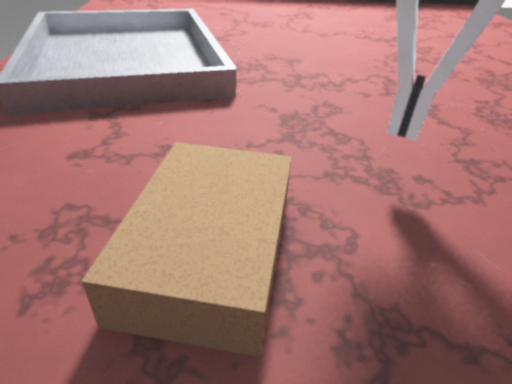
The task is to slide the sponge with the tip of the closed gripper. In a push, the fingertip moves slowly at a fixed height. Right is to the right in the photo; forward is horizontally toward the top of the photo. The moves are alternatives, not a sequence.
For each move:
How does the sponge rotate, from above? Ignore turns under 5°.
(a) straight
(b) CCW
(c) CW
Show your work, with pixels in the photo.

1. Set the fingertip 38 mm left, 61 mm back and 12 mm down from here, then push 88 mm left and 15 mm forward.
Center of mass: (209, 228)
Path: (358, 212) to (190, 189)
Looking along the push, its line passes 21 mm right of the center of mass.
Pushing on the right turns it counterclockwise.
Answer: b

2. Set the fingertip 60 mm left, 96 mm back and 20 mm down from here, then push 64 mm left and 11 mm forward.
Center of mass: (209, 228)
Path: (323, 274) to (184, 252)
Looking along the push, its line passes 17 mm left of the center of mass.
Pushing on the left turns it clockwise.
Answer: c

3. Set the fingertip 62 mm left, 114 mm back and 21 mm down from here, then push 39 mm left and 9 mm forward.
Center of mass: (209, 228)
Path: (323, 308) to (230, 287)
Looking along the push, its line passes 31 mm left of the center of mass.
Pushing on the left turns it clockwise.
Answer: c
